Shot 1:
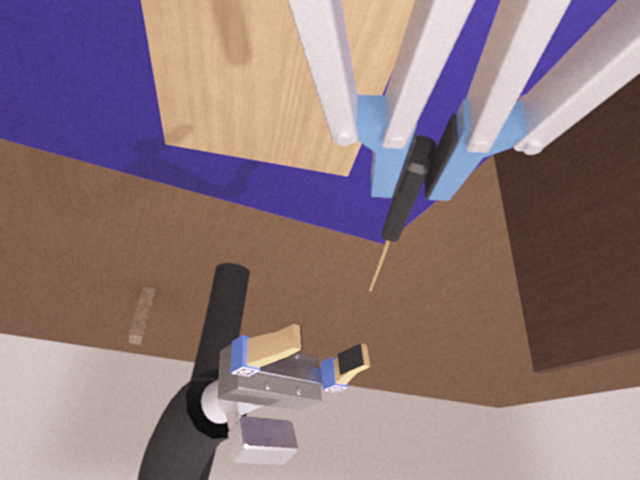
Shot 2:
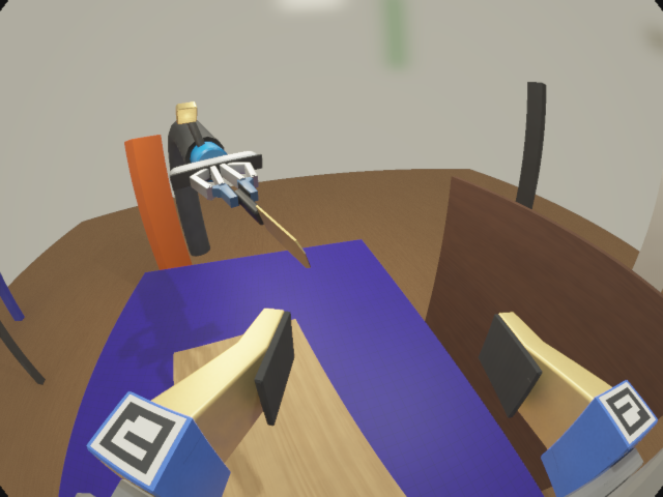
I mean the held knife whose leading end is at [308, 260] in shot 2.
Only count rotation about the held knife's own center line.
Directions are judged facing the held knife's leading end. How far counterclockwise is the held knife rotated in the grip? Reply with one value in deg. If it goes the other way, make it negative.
17
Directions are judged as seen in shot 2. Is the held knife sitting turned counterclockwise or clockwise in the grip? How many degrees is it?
17° counterclockwise
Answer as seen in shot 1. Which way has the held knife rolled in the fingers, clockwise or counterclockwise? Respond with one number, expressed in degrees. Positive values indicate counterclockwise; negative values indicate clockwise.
-17
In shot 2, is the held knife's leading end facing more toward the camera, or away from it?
Toward
